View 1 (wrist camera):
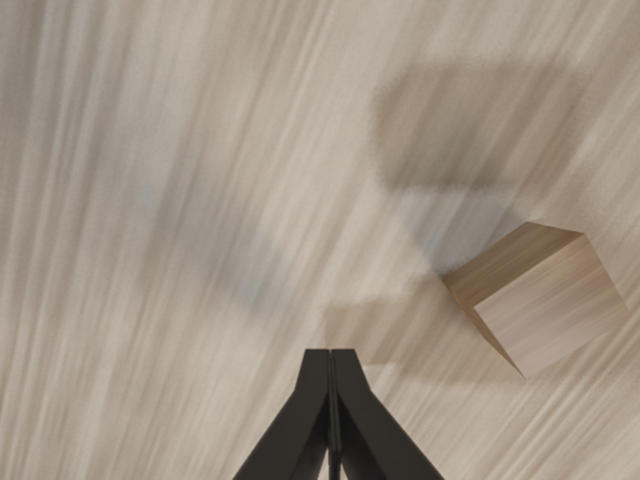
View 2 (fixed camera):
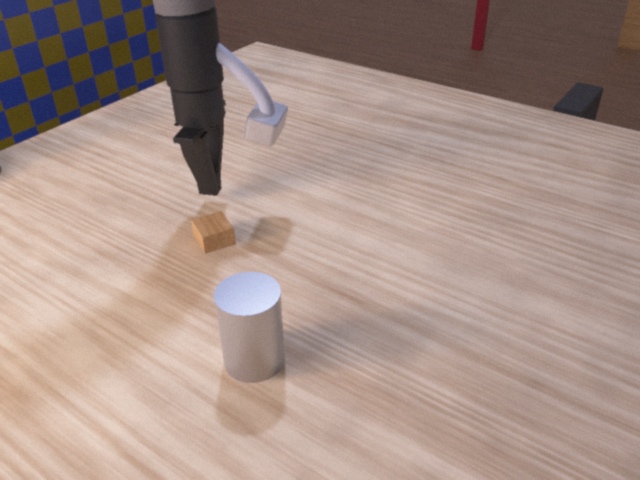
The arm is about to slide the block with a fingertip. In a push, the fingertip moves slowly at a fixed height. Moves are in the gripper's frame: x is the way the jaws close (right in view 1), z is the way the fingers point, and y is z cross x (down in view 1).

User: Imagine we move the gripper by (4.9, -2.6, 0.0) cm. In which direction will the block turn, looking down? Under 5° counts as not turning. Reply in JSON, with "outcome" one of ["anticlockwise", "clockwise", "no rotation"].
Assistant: {"outcome": "clockwise"}

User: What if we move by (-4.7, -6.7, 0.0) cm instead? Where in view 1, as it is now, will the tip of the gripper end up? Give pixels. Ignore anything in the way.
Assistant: (151, 153)

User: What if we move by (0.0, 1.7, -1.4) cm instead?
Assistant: (330, 462)

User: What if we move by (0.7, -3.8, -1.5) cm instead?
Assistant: (367, 283)

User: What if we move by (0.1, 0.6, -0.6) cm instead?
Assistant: (332, 405)
